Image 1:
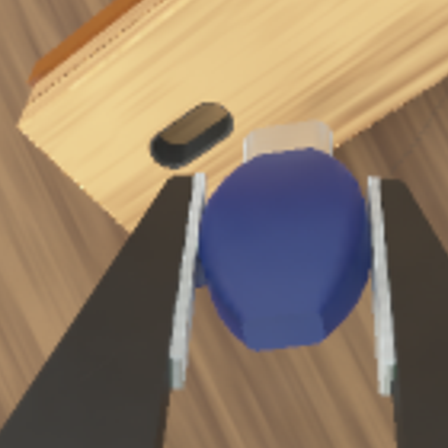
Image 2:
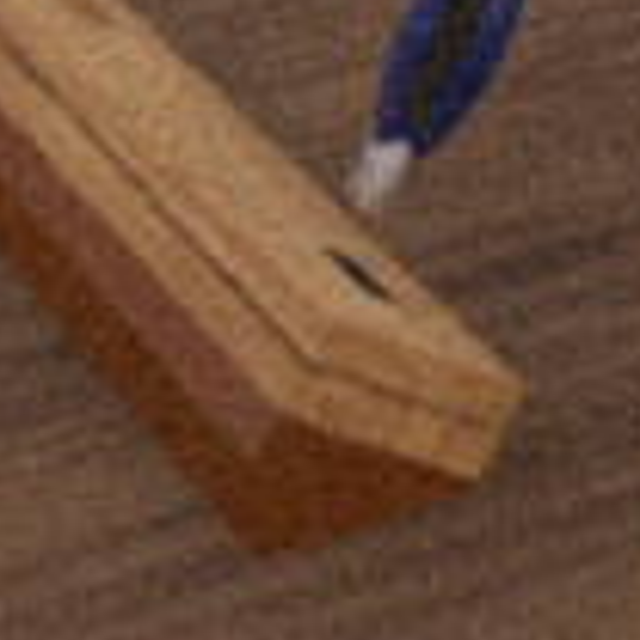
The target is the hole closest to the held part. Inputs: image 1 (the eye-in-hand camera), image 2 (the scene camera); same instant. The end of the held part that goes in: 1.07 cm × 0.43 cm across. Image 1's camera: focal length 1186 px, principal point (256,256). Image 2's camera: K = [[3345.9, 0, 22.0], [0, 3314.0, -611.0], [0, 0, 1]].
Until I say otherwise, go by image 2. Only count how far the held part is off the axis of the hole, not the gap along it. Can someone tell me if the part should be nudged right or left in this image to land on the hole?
It should be nudged right.

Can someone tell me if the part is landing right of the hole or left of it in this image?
It's landing left of it.

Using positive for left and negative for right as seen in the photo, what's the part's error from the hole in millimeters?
+3.0 mm

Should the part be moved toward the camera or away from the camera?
toward the camera

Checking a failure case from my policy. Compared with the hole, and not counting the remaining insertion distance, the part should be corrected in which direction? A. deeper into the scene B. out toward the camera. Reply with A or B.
B
